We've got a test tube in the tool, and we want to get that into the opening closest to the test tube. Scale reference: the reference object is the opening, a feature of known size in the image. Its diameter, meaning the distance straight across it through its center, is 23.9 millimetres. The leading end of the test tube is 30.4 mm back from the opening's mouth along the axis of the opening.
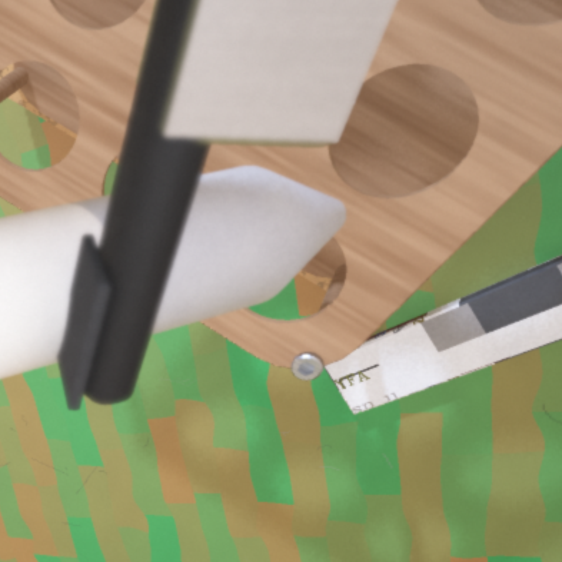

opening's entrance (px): [400, 134]
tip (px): [332, 215]
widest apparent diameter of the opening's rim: 158 px
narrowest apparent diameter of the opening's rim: 125 px
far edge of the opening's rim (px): [371, 196]
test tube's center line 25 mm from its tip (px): [219, 243]
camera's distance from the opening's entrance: 19.6 cm
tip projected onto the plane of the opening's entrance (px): [362, 153]
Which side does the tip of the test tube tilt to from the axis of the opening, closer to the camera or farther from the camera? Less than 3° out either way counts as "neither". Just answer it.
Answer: neither
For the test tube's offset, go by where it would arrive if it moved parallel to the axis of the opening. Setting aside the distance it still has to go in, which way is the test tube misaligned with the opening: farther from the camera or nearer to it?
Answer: Farther
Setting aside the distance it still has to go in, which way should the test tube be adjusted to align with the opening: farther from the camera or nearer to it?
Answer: Nearer
